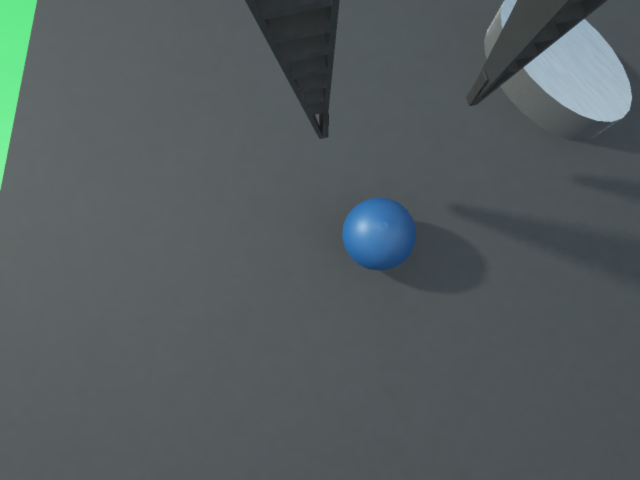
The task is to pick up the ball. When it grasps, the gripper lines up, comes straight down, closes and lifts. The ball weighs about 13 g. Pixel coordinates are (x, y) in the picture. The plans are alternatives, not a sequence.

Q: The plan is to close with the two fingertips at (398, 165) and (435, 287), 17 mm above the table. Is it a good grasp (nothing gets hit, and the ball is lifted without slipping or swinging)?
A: No

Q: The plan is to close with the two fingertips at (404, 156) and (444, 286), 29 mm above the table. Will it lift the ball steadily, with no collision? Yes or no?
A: No

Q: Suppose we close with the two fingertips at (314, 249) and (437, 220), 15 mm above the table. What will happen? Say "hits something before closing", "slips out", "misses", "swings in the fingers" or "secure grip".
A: secure grip

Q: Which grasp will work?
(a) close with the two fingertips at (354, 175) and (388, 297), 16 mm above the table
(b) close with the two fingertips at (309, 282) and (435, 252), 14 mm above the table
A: (a)

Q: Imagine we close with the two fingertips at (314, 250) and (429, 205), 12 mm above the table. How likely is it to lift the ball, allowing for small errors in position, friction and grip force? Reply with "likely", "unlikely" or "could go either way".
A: likely
